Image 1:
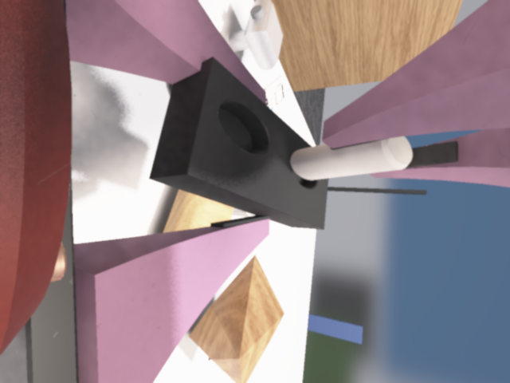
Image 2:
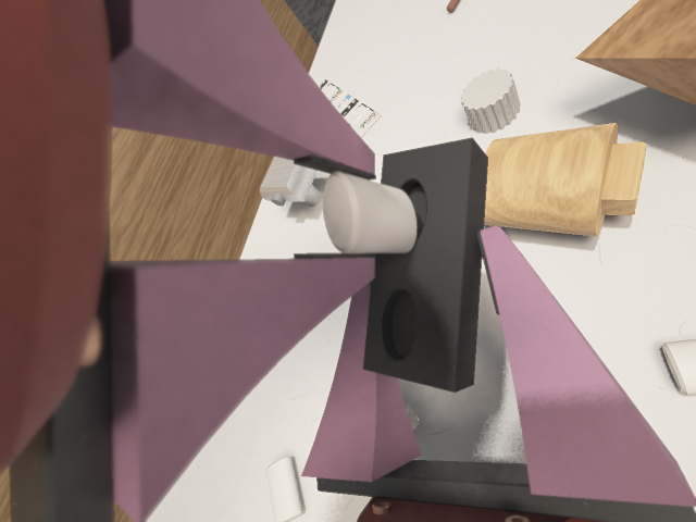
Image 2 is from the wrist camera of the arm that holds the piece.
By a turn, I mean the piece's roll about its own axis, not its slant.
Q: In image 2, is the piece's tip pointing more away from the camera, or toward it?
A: Away

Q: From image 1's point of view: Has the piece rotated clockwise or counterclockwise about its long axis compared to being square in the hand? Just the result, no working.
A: Counterclockwise
